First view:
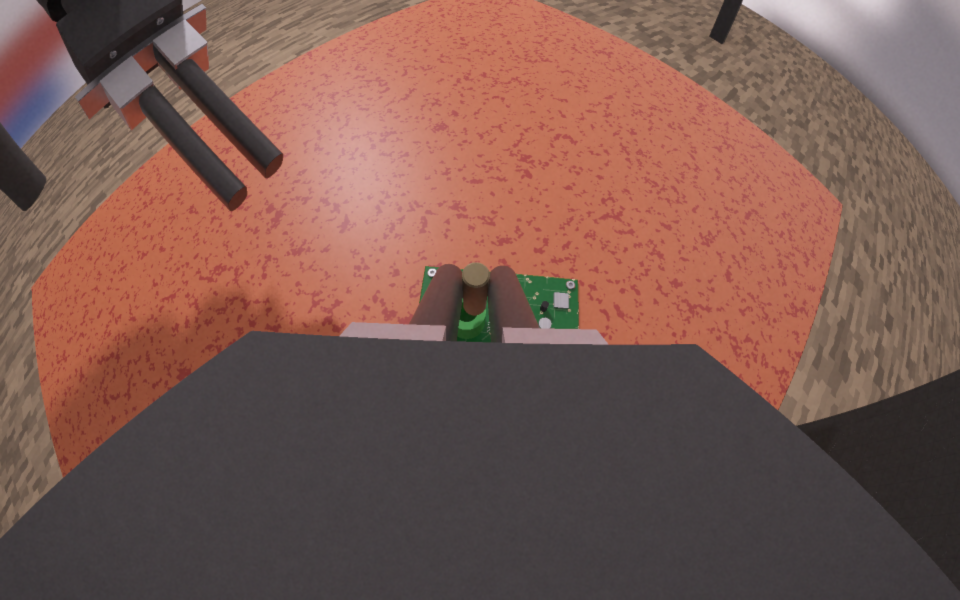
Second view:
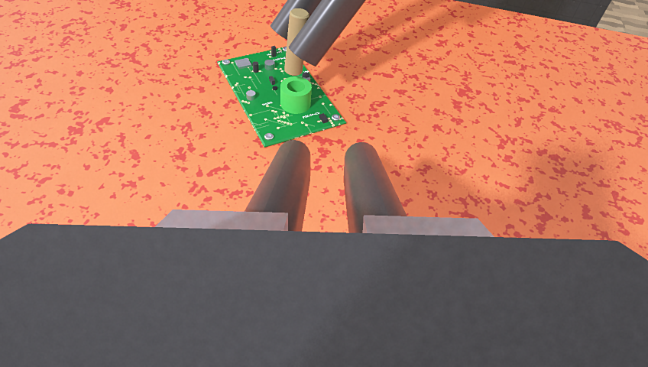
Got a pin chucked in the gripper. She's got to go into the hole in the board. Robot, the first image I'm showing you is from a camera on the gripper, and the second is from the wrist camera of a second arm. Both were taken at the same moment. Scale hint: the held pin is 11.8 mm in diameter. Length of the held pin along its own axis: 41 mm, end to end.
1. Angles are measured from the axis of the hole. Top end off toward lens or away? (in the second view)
away
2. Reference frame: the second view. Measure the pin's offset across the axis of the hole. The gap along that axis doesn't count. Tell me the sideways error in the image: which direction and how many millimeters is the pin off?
Left, 2.0 mm
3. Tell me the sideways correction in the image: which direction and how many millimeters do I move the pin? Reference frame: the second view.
Right, 2.0 mm
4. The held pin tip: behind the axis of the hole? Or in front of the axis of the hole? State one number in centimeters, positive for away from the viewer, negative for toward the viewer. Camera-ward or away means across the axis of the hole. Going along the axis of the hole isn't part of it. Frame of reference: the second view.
+0.38
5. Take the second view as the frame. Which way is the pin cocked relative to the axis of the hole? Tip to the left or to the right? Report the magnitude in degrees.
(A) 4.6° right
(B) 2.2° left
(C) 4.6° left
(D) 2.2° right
C
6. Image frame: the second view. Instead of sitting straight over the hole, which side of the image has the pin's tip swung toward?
Left
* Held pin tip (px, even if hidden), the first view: (474, 305)
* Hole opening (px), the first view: (466, 311)
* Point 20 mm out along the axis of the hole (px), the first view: (466, 296)
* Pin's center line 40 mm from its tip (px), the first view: (475, 275)
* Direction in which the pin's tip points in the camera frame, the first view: [-0.03, 0.33, 0.94]
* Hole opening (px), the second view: (296, 86)
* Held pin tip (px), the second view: (293, 71)
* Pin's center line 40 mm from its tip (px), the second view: (299, 14)
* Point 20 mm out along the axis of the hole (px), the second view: (296, 61)
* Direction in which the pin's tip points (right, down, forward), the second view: [-0.16, 0.67, 0.73]
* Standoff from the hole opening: 0.93 cm
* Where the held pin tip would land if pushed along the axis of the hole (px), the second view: (293, 82)
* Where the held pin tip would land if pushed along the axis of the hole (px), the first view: (474, 311)
